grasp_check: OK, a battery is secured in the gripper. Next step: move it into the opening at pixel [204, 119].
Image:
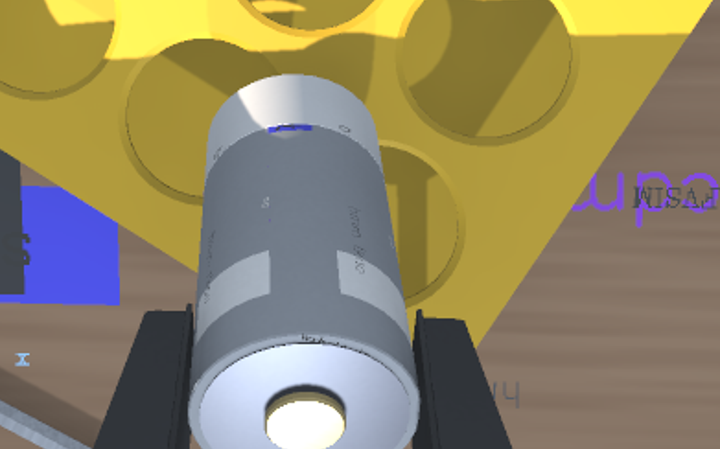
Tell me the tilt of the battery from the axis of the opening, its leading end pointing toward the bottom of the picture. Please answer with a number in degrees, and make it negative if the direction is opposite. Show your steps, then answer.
Leading end at [292, 143]
50 mm back along its center line: [304, 417]
If it were straight, that would be at [256, 242]
The difference has a component of 191.8 px toward the bottom of the picture
At about 8.97 px/mm, that's 191.8 / 8.97 = 21.4 mm
Its tail end leans asin(21.4 / 50) = 25° that way, so its leading end points toward the top of the picture
Answer: -25
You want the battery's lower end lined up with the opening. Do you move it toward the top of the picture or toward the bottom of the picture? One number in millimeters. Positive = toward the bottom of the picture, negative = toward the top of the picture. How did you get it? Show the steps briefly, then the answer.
Leading end at [292, 143], opening at [204, 119]
Gap along the axis ≈ 8.1 mm
Pushed straight in, it lands at [296, 133]
Its miss has a component of 12.2 px toward the bottom of the picture
Scale that way ≈ 6.09 px/mm
Offset = 12.2 / 6.09 = 2.0 mm
Answer: -2.0
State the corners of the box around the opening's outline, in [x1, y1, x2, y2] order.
[125, 39, 285, 198]
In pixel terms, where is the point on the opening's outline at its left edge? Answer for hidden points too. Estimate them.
[124, 118]
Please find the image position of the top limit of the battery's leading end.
[293, 72]
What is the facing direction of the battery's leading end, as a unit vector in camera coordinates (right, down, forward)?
[-0.02, -0.51, 0.86]
